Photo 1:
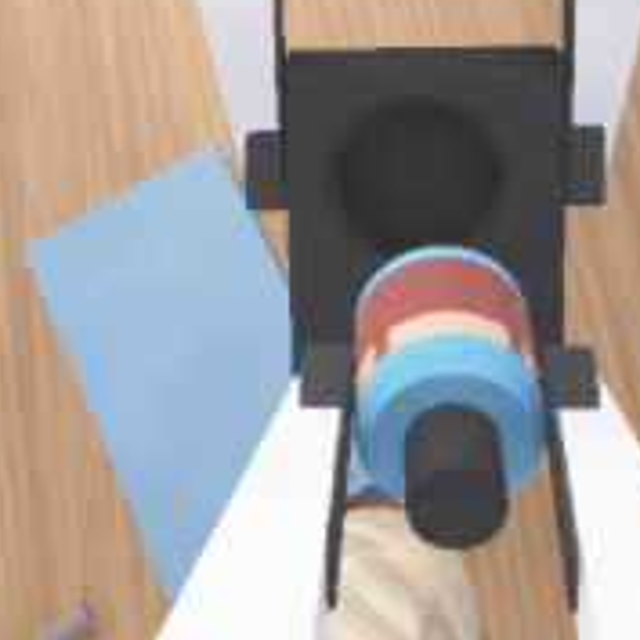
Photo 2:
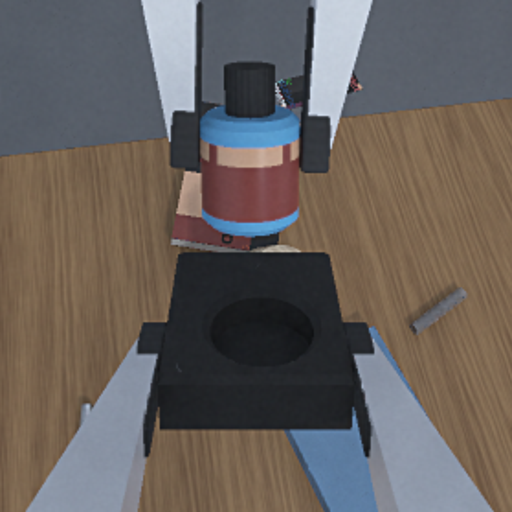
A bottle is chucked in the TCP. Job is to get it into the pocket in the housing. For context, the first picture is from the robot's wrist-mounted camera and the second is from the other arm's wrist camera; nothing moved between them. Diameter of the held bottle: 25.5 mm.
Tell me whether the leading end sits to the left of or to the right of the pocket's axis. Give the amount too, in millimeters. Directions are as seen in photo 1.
2.2 mm right
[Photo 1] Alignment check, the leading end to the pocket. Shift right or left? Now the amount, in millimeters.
2.2 mm left
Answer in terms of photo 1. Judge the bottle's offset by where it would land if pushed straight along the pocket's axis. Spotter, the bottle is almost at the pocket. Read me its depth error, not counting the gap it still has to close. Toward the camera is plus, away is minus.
-11.5 mm
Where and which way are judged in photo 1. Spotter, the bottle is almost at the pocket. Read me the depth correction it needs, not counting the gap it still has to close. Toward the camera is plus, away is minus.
+11.5 mm
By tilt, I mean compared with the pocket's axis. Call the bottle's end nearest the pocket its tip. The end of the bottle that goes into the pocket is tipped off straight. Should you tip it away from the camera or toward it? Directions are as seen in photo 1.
away
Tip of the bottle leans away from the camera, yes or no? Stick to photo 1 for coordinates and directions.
No
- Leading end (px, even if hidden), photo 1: [440, 313]
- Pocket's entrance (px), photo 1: [415, 185]
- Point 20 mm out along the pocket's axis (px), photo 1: [419, 231]
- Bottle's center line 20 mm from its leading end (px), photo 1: [448, 398]
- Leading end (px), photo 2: [250, 219]
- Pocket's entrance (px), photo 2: [261, 323]
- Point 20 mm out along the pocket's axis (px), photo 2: [262, 259]
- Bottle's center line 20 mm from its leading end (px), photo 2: [249, 147]
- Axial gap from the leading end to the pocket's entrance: 24.7 mm
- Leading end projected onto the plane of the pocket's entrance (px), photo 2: [250, 296]
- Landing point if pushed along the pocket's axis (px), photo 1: [434, 249]
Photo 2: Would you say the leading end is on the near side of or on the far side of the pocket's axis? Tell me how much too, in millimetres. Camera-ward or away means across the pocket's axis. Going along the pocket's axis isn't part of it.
11.3 mm to the far side
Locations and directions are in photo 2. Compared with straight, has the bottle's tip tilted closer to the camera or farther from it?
Closer to the camera.
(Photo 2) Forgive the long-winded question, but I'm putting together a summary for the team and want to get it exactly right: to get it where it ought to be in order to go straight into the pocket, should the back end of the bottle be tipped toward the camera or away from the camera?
Toward
